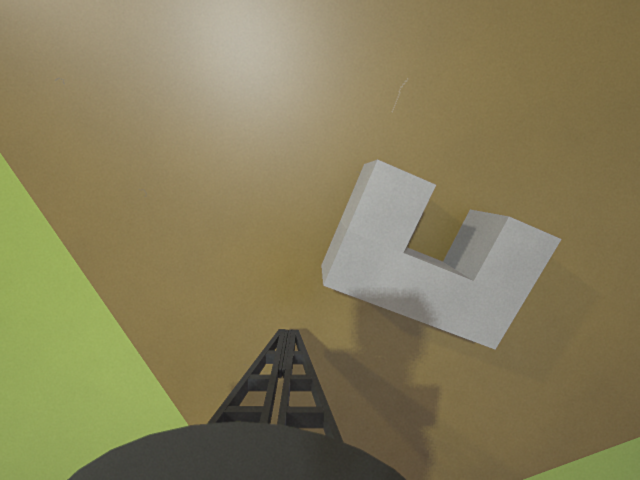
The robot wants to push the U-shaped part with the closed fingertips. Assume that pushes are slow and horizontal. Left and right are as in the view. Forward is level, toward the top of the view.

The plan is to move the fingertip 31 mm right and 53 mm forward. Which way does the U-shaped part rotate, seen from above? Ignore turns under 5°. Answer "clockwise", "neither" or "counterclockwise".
clockwise
